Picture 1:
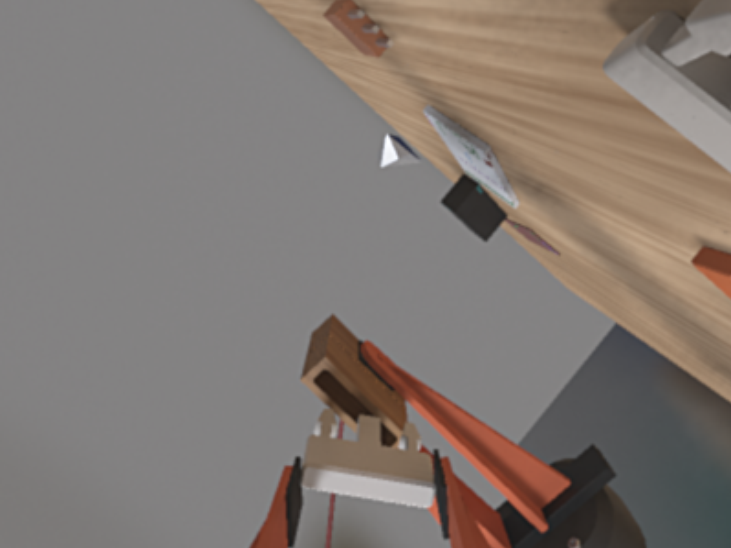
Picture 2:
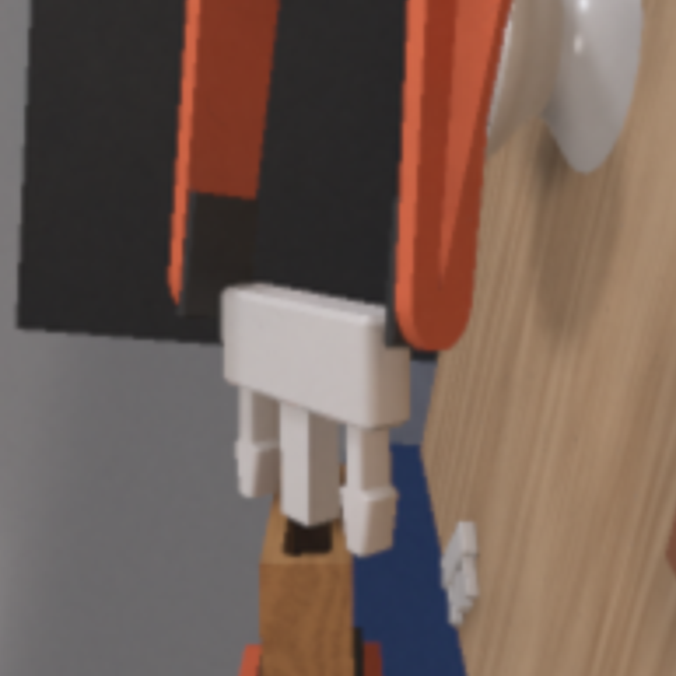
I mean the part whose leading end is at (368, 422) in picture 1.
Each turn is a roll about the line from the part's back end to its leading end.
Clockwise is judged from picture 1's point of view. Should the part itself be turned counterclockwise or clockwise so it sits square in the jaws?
counterclockwise
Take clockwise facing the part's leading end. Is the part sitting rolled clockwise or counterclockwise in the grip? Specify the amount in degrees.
counterclockwise, 14°
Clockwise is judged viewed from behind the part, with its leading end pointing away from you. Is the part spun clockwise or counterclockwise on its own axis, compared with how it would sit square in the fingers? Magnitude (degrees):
clockwise, 14°
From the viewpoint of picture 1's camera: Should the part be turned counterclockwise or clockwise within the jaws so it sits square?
counterclockwise
